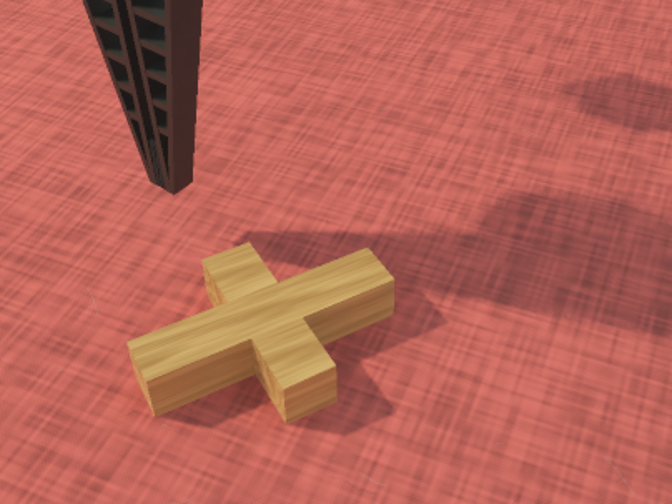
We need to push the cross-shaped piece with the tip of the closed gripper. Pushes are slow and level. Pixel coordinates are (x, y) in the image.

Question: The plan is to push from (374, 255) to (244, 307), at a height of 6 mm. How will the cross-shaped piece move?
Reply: It slides, and turns counterclockwise by about 15° (seen from above).
